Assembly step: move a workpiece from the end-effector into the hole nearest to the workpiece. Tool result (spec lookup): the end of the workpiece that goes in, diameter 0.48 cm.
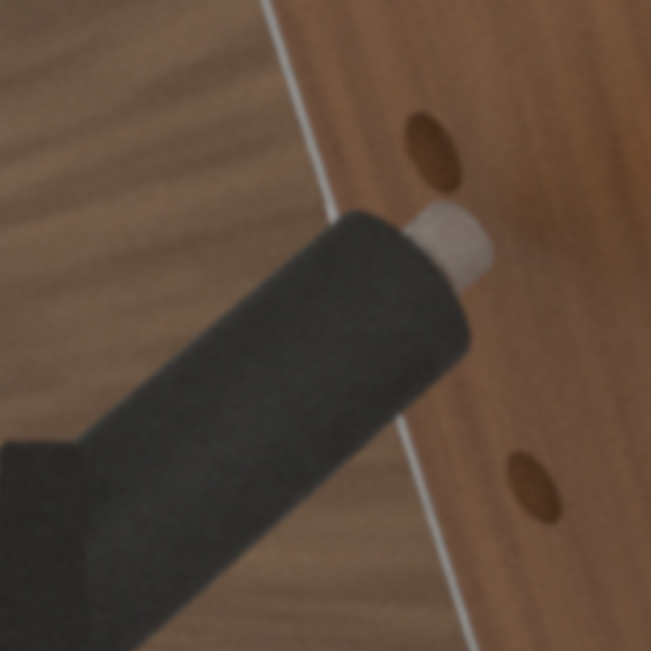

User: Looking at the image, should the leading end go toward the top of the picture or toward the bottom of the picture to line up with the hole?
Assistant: Up
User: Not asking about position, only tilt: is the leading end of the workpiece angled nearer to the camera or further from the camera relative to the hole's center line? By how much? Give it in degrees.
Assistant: 5 degrees nearer
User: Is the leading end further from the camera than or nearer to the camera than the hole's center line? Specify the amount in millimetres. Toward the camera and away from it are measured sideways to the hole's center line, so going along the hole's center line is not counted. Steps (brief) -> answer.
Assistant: Leading end at [463, 234], hole at [431, 155]
Gap along the axis ≈ 2.5 mm
Pushed straight in, it lands at [497, 215]
Its miss has a component of 31.4 px nearer to the camera
Scale that way ≈ 9.5 px/mm
Offset = 31.4 / 9.5 = 3.3 mm
So: 3.3 mm nearer
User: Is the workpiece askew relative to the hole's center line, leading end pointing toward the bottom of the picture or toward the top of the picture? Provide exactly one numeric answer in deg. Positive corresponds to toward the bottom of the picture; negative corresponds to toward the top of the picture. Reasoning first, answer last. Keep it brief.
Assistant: Leading end at [463, 234]
20 mm back along its center line: [205, 457]
If it were straight, that would be at [175, 393]
The difference has a component of 72.0 px toward the bottom of the picture
At about 18.57 px/mm, that's 72.0 / 18.57 = 3.9 mm
Its rear end leans asin(3.9 / 20) = 11° that way, so its leading end points toward the top of the picture
So: -11
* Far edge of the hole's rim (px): [411, 166]
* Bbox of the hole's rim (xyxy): [403, 114, 460, 195]
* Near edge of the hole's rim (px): [452, 143]
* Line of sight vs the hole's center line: 59 degrees
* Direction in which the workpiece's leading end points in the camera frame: [0.74, -0.65, 0.20]
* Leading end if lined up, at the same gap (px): [397, 173]
